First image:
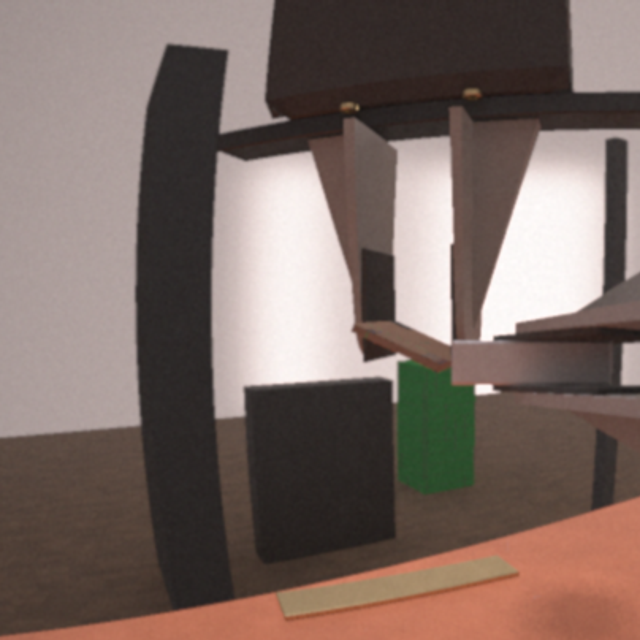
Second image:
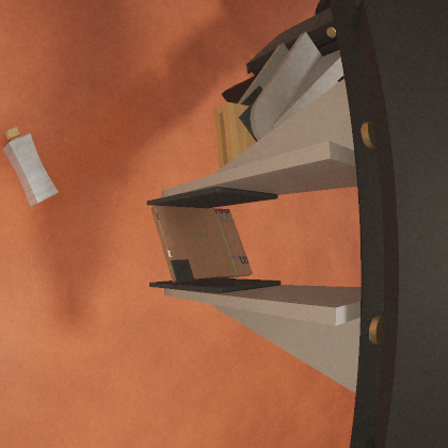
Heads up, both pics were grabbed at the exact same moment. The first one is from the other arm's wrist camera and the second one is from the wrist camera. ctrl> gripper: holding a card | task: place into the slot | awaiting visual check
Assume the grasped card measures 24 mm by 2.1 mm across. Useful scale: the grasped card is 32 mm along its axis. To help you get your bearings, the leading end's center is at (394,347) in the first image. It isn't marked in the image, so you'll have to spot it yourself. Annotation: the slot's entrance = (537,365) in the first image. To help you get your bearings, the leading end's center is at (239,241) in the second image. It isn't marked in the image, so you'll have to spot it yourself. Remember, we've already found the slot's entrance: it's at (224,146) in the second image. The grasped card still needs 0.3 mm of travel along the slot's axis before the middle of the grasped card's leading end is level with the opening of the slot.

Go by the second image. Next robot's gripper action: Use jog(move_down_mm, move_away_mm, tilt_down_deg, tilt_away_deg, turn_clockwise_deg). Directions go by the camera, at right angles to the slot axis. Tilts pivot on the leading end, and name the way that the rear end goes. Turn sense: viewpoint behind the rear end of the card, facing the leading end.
jog(-32.9, 8.7, 4, 6, 24)

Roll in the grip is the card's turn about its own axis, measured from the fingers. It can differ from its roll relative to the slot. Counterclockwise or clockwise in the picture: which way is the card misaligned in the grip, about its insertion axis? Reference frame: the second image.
counterclockwise

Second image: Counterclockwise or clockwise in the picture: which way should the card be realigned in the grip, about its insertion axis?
clockwise
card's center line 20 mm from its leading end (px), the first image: (419,342)
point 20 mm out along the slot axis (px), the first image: (541,366)
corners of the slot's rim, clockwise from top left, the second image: (218,114), (222,112), (229,179), (225,180)
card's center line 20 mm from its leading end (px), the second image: (194,242)
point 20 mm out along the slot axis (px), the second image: (175,141)
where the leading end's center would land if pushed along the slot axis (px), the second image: (240,241)
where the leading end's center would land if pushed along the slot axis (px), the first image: (394,347)

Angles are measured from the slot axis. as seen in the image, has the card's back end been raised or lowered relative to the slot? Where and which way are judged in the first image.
it's been raised.

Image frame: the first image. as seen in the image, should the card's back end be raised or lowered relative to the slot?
it should be lowered.

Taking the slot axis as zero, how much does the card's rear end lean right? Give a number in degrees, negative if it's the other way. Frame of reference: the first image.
3

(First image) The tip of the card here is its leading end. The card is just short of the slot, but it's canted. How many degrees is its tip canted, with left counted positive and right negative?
+3°
